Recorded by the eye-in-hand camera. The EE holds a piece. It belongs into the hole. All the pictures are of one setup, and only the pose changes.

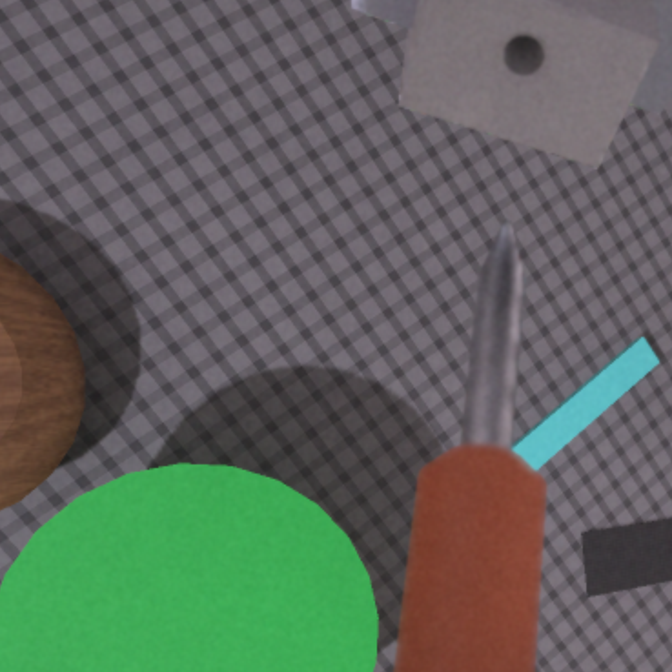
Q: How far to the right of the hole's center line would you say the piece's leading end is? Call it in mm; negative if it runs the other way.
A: -2

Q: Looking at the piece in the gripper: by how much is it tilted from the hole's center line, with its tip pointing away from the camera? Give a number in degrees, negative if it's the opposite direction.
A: -11

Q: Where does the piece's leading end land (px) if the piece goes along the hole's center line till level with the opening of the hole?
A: [510, 54]

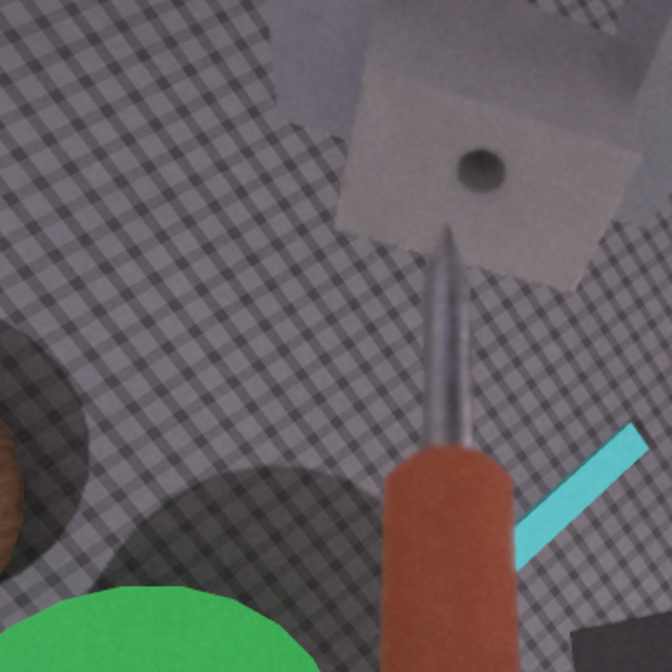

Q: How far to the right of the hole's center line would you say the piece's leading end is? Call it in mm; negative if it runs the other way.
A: -3

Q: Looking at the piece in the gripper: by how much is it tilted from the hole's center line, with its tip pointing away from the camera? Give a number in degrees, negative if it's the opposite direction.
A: -14

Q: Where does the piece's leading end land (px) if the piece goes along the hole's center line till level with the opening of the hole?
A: [447, 206]

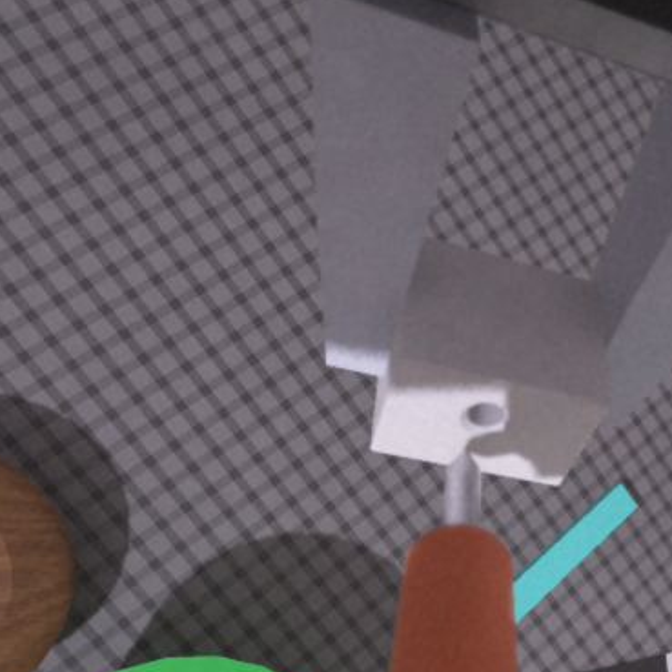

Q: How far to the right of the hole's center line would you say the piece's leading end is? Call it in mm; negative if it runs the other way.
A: -3

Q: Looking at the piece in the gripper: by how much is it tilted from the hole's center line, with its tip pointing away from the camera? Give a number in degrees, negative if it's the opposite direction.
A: 26

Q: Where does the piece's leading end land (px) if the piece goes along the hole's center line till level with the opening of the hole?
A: [464, 449]
